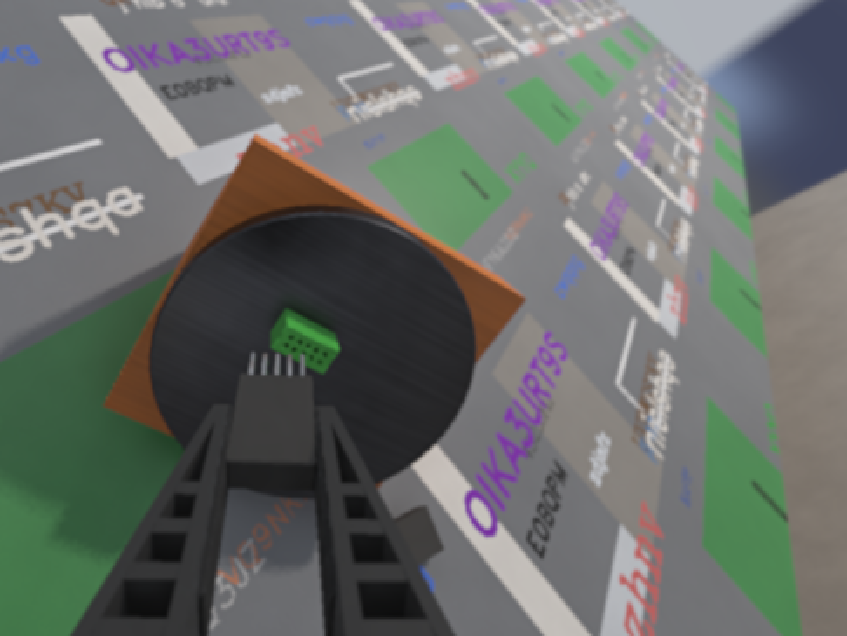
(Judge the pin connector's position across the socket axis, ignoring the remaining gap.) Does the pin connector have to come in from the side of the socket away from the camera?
No

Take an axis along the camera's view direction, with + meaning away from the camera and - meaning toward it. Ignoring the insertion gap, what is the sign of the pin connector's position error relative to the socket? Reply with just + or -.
-

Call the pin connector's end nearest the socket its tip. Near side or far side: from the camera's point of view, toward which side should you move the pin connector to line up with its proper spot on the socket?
Far side

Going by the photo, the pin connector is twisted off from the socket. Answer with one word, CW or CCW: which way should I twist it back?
CW

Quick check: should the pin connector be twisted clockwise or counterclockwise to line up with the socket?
clockwise

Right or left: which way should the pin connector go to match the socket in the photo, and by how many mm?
Right, 6.6 mm

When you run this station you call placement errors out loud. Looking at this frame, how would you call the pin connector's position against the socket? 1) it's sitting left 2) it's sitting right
1

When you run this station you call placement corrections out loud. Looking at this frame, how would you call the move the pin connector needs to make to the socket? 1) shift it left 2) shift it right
2

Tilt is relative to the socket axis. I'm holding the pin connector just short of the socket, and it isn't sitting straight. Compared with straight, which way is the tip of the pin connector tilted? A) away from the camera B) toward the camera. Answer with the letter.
B

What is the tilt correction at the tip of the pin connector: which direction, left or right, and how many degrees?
Left, 4.0°

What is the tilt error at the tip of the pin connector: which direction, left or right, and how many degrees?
Right, 4.0°

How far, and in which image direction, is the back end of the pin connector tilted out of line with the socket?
4.0° to the left
